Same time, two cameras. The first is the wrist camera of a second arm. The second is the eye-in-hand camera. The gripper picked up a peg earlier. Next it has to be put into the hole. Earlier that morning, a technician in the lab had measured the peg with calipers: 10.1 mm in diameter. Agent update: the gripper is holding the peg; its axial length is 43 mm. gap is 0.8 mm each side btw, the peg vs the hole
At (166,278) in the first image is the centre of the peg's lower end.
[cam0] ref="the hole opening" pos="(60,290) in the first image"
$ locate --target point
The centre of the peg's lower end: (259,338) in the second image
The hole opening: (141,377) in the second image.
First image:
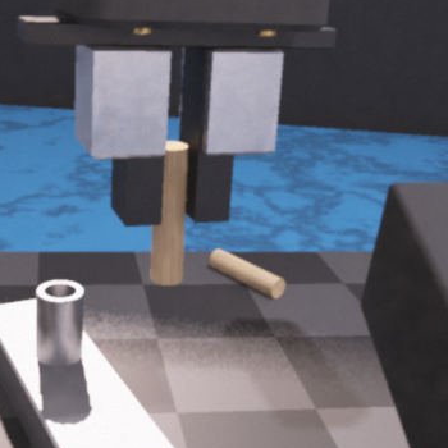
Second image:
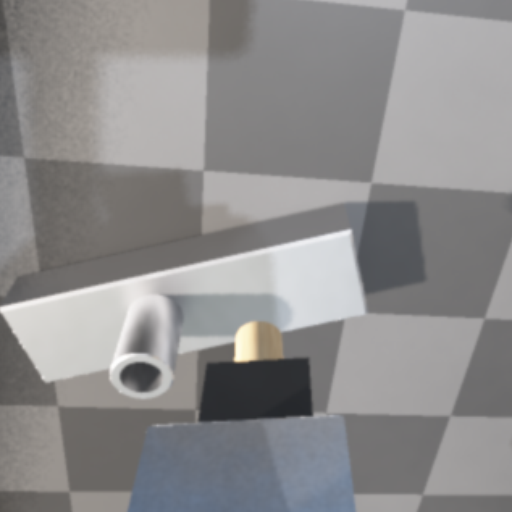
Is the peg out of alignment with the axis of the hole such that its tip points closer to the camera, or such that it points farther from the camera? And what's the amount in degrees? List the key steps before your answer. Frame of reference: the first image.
If it were straight, the peg would be seen about 65° from end-on
It's seen about 64° from end-on
Its tail end leans 65 - 64 = 1° closer to the camera, so its tip points farther from the camera
Answer: Farther, 1 degree
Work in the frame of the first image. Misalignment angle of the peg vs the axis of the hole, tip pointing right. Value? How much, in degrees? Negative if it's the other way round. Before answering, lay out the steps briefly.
Tip at (166,278)
30 mm back along its center line: (169,188)
If it were straight, that would be at (172,188)
The difference has a component of 2.7 px left
At about 3.29 px/mm, that's 2.7 / 3.29 = 0.8 mm
Its tail end leans asin(0.8 / 30) = 2° that way, so its tip points right
Answer: 2
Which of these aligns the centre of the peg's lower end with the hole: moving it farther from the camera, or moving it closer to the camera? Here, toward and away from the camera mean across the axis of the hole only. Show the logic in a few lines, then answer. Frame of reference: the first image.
The first image: tip at (166,278), hole at (60,290)
The second image: tip at (259,338), hole at (141,377)
Let g be the gap along the axis, d the offset away from the first image's camera, and s the offset to the right in the first image
s ≈ 35.2 mm
In the first image it looks 3.8 mm out along the axis: 0.9 g + 0.44 d - 0.03 s = 3.8
In the second image it looks 22.9 mm across the axis (right is positive): -1.0 d - 0.09 s = 22.9
Solving: g = 18.1 mm, d = -26.1 mm
Answer: Farther
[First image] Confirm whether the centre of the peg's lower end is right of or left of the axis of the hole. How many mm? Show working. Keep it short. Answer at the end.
Tip at (166,278), hole at (60,290)
Gap along the axis ≈ 18.6 mm
Pushed straight in, it lands at (163,331)
Its miss has a component of 104.1 px right
Scale that way ≈ 2.95 px/mm
Offset = 104.1 / 2.95 = 35.3 mm
Answer: Right, 35.3 mm
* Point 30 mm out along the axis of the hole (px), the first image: (61,211)
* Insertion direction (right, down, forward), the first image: [-0.05, 0.96, 0.28]
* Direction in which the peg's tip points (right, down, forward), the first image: [-0.02, 0.96, 0.29]
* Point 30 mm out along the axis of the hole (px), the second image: (117,477)
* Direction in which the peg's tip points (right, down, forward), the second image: [-0.07, -0.51, 0.86]
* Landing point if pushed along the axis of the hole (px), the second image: (258,287)
